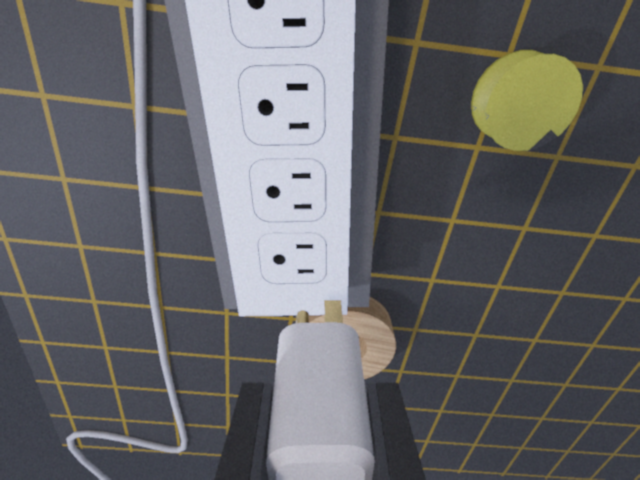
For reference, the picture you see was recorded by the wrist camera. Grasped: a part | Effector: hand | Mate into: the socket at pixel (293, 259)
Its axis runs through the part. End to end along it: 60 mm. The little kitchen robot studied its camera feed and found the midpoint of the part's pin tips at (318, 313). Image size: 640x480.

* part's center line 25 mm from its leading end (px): (319, 368)
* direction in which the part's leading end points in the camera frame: [-0.01, -0.54, 0.84]
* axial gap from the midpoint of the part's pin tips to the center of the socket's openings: 26 mm
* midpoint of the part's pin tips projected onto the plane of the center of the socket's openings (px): (318, 273)

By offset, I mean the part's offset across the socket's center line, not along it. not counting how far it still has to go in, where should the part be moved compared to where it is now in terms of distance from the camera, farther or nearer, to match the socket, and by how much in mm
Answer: nearer, 7 mm

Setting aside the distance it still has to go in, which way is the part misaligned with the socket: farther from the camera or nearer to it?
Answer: Farther

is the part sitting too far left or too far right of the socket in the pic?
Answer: too far right
